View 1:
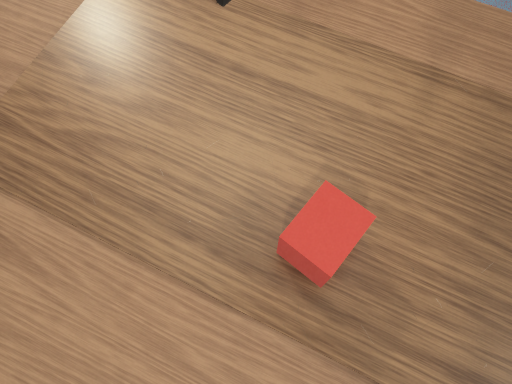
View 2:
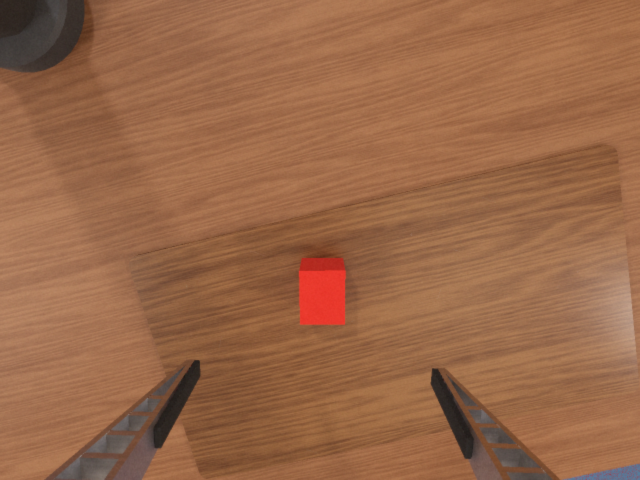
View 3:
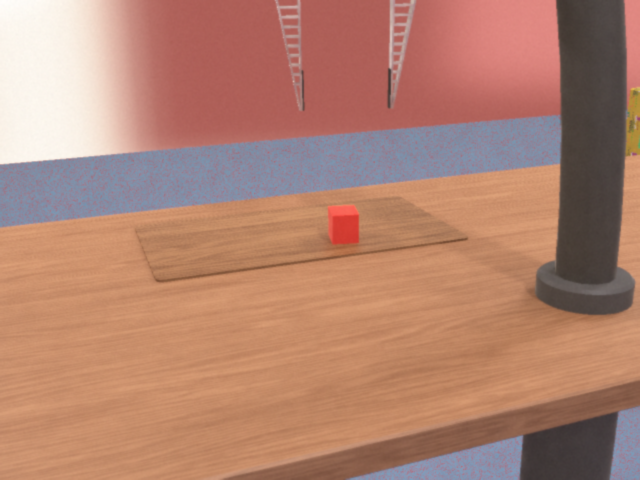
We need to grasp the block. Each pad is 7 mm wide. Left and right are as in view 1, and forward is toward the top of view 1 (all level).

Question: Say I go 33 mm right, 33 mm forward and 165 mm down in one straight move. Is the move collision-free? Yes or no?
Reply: No
